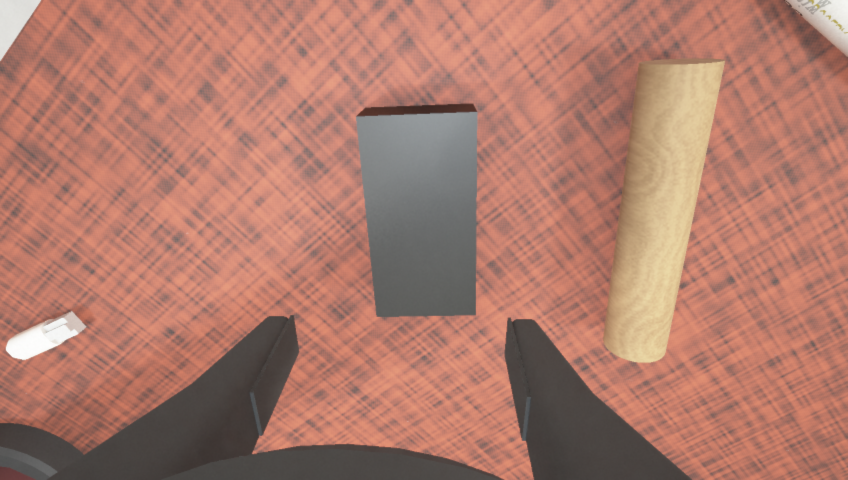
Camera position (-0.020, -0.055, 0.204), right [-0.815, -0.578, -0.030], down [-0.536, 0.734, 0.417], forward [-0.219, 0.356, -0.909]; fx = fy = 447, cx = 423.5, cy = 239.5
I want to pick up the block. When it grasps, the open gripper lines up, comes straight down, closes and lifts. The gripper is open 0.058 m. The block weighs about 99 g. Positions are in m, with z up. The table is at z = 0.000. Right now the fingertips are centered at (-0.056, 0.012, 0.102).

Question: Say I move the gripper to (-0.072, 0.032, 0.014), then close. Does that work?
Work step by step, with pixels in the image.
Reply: Open fingertips: (359, 267) and (479, 268)
Their height above the table: 0.014 m
Way in: clear.
The fingers overlap it by 0.010 m from their tips.
Width at the pads: 0.047 m
Once gripped, the pads press on it head-on.
Weight: about 99 g
Center of mass: (422, 215), 0.026 m horizontally from the middle of where it's gripped
The pads can hold that.
Answer: Yes

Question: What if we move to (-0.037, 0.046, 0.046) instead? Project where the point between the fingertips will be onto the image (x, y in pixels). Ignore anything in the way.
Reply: (327, 282)

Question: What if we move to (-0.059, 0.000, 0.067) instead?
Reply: (435, 253)

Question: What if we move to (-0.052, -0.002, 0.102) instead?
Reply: (418, 294)

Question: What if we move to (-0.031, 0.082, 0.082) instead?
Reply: (238, 396)
